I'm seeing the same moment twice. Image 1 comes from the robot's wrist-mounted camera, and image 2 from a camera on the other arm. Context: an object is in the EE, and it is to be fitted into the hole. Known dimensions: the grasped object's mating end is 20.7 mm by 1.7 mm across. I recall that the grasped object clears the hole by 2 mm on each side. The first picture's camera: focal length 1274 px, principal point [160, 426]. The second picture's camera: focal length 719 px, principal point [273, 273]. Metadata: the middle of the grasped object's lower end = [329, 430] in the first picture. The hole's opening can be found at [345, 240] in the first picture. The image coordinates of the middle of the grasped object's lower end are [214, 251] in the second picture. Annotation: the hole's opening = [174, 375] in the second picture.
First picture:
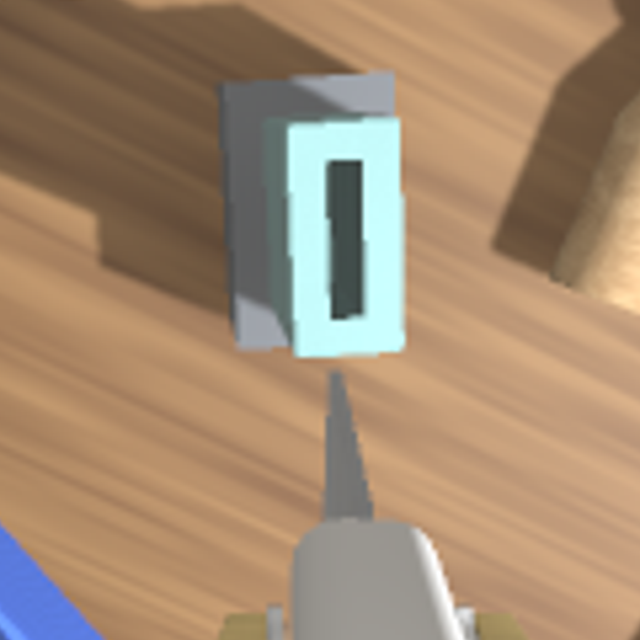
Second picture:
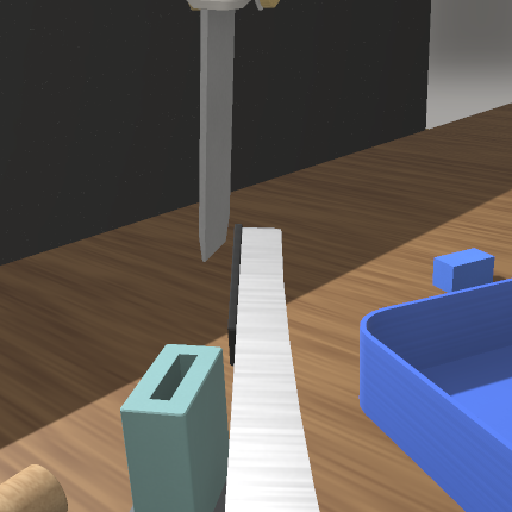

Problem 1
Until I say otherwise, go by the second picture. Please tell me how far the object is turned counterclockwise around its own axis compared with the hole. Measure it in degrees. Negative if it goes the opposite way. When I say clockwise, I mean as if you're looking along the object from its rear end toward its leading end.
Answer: -4
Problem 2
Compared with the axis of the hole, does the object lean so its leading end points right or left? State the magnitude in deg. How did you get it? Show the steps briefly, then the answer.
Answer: Leading end at [214, 251]
50 mm back along its center line: [217, 70]
If it were straight, that would be at [201, 70]
The difference has a component of 16.0 px right
At about 3.87 px/mm, that's 16.0 / 3.87 = 4.1 mm
Its rear end leans asin(4.1 / 50) = 5° that way, so its leading end points left
So: 5 deg left
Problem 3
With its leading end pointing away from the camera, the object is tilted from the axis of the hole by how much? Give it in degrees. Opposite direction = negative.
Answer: +2
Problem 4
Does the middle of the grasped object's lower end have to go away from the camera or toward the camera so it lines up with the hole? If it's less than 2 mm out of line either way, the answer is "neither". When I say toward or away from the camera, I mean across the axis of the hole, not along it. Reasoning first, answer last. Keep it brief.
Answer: Leading end at [214, 251], hole at [174, 375]
Gap along the axis ≈ 28.3 mm
Pushed straight in, it lands at [220, 339]
Its miss has a component of 31.3 px away from the camera
Scale that way ≈ 1.65 px/mm
Offset = 31.3 / 1.65 = 19.0 mm
So: toward
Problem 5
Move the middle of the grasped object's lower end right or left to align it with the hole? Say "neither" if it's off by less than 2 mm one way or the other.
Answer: left
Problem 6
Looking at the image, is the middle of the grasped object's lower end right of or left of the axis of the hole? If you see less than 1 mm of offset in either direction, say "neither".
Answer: right
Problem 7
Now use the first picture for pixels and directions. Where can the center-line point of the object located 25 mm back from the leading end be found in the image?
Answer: [338, 485]
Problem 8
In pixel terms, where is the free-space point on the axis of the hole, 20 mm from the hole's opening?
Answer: [365, 257]
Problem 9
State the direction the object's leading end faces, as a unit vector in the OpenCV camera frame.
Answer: [0.09, -0.26, 0.96]
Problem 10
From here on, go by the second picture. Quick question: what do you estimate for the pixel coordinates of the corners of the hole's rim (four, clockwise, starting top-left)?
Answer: [179, 353], [197, 355], [169, 400], [148, 398]
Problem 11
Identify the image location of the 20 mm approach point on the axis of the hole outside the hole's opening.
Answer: [168, 309]
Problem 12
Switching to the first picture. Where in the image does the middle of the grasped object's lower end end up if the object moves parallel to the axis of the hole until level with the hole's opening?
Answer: [306, 384]
